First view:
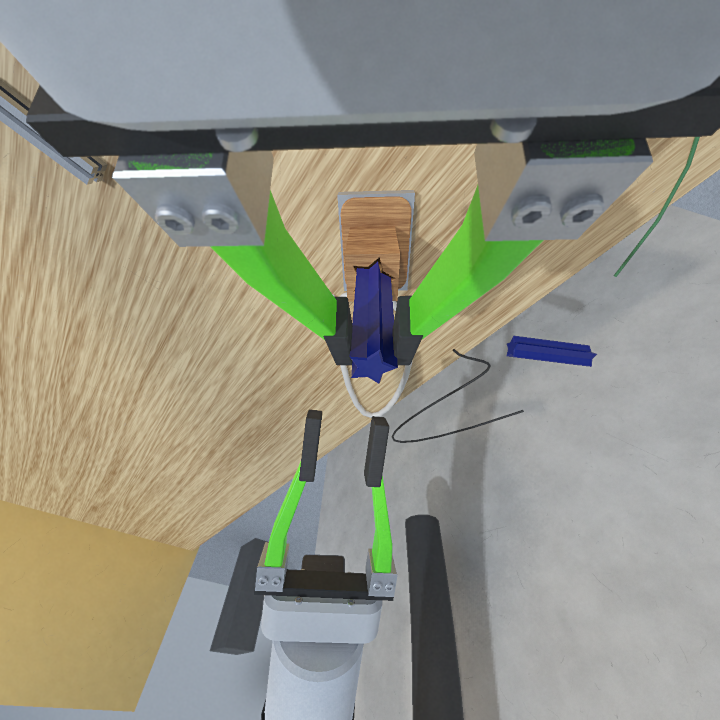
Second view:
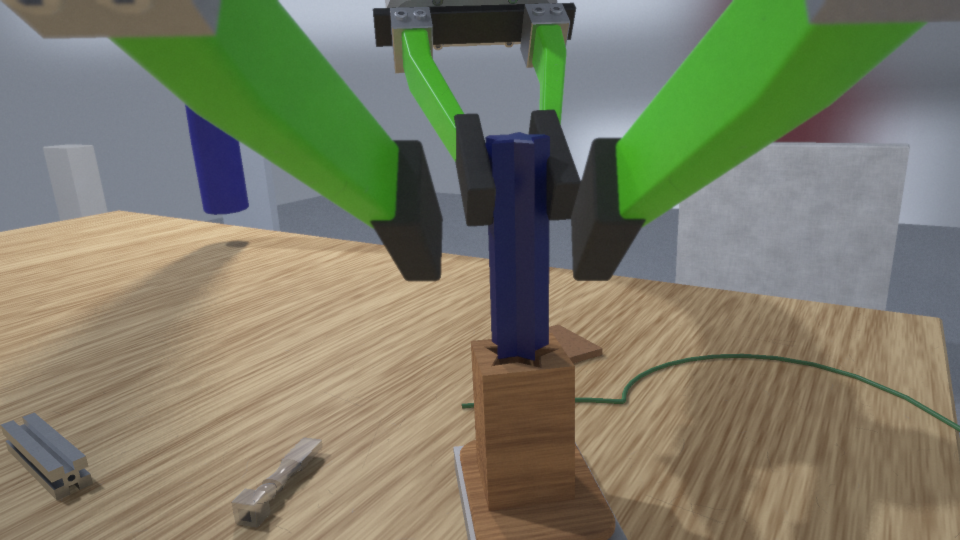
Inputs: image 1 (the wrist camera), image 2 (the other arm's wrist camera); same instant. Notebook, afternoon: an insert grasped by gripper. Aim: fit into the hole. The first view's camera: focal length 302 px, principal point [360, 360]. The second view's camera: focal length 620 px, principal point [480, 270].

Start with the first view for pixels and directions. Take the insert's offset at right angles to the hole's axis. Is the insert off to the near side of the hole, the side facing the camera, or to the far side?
near
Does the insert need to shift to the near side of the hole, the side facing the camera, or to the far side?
far
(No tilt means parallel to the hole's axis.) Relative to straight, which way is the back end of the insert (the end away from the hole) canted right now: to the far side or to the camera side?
Far side
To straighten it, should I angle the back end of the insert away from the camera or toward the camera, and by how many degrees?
Toward the camera, 5 degrees
